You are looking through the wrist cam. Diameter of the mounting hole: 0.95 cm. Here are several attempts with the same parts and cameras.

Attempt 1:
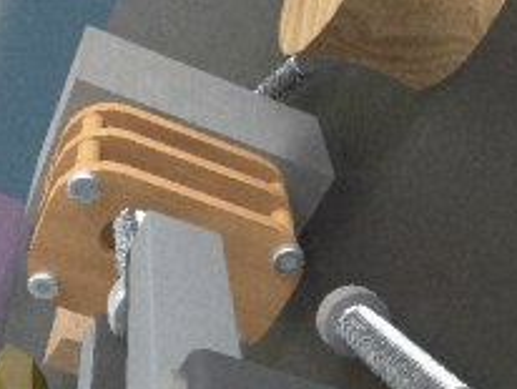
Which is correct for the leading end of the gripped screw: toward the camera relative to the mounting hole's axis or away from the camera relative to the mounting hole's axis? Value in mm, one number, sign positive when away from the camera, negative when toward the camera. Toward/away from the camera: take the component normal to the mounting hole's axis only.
-4.8
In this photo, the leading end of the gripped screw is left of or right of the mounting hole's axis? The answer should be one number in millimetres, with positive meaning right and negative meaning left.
+1.0
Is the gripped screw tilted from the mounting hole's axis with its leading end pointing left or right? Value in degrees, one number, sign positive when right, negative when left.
-4.5
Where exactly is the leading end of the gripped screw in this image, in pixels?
(132,226)
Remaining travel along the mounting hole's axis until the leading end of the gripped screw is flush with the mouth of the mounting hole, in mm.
2.2 mm

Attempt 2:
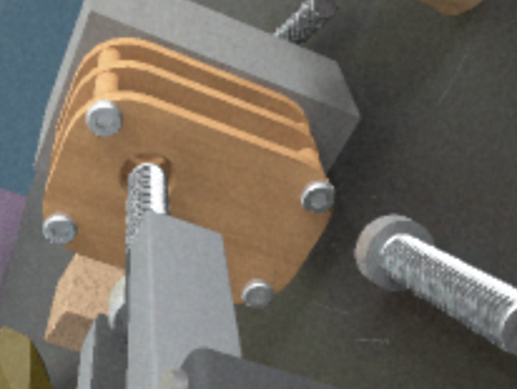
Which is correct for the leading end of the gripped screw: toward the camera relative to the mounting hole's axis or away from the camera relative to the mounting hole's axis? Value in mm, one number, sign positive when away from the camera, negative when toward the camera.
0.0
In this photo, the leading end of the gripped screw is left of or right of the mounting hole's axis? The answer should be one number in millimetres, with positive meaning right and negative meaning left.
0.0
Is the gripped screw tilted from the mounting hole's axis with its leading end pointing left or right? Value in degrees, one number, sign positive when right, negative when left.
0.0
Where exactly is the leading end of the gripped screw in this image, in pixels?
(148,180)
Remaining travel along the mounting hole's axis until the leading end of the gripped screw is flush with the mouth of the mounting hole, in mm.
1.0 mm

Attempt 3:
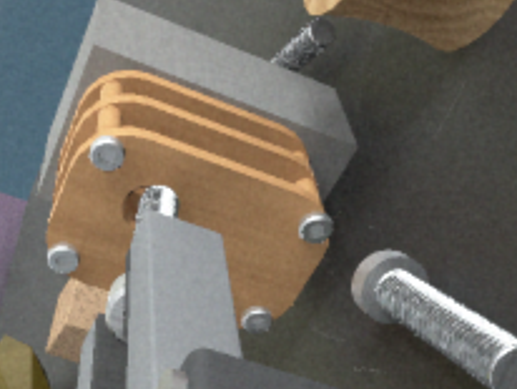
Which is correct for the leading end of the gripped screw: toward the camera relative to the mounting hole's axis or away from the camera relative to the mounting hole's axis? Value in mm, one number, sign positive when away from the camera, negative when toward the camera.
-2.1
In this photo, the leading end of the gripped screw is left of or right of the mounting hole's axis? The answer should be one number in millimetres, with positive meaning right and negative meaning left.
+2.1
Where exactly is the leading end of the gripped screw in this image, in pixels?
(159,202)
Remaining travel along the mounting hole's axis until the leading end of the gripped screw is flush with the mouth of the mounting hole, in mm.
0.7 mm

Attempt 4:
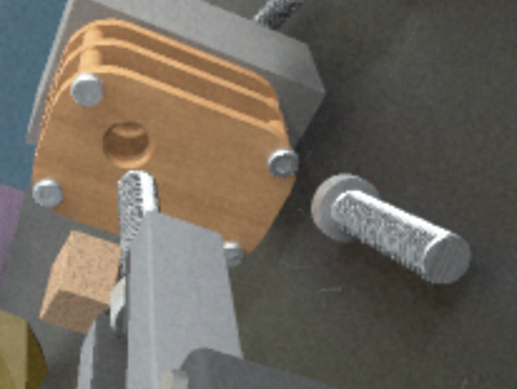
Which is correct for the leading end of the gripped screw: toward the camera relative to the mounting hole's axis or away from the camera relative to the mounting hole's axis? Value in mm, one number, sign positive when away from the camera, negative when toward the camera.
-1.6
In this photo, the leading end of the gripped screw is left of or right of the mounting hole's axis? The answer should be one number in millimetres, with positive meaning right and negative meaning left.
+2.2
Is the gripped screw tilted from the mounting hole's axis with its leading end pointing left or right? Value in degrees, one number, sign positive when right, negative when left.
-3.1
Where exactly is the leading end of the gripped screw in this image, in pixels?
(137,187)
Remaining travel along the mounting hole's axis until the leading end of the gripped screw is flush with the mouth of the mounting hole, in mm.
20.2 mm

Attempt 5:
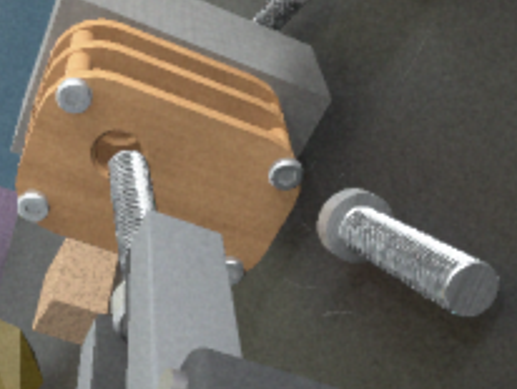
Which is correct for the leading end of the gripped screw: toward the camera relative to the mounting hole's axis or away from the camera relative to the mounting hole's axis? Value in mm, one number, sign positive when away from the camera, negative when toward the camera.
-1.6
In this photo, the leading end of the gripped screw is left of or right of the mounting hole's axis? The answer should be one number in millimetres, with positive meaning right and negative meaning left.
+2.0
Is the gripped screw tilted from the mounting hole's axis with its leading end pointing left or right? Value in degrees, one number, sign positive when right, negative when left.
-6.4
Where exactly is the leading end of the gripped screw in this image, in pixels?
(128,166)
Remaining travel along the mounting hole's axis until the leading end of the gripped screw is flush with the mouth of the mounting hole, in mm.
7.0 mm

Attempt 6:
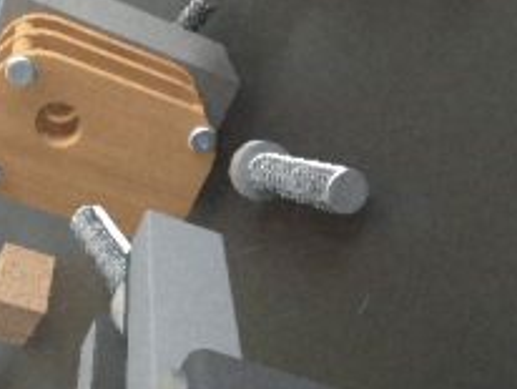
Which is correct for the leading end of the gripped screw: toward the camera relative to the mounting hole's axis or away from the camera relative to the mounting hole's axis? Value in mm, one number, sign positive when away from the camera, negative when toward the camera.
+4.5
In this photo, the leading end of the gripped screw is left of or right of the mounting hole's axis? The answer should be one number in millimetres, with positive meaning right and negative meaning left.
+5.9
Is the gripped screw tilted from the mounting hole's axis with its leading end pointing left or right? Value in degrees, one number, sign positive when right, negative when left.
-12.9
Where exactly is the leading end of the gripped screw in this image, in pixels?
(89,223)
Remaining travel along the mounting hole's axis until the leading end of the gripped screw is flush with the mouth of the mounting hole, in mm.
38.2 mm

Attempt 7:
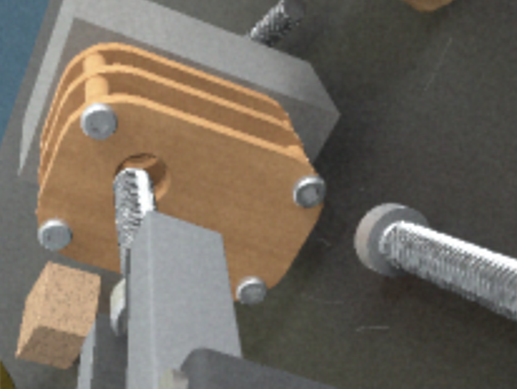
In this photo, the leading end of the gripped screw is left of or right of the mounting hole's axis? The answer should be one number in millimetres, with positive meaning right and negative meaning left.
-2.0
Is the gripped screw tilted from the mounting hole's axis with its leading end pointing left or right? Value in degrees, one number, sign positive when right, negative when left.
0.0
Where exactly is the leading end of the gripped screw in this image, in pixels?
(132,184)
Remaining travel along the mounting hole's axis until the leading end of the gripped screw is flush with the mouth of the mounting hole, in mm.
1.8 mm

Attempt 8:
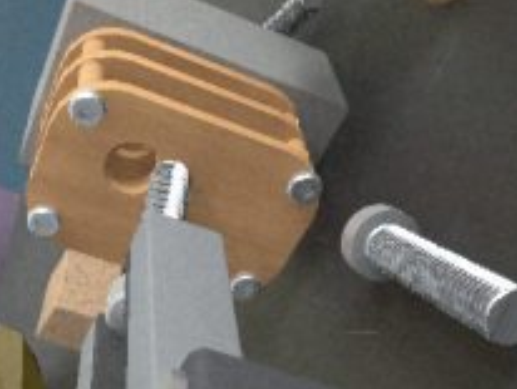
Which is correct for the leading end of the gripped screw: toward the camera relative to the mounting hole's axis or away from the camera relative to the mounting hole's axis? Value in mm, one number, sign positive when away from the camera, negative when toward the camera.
+1.6
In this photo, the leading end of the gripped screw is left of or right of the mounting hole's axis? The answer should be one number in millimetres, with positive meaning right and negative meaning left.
+7.7
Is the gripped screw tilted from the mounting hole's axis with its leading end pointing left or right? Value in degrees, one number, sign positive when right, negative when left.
+7.6
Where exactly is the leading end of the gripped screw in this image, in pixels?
(172,176)
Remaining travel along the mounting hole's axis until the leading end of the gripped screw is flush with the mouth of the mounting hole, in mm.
0.6 mm
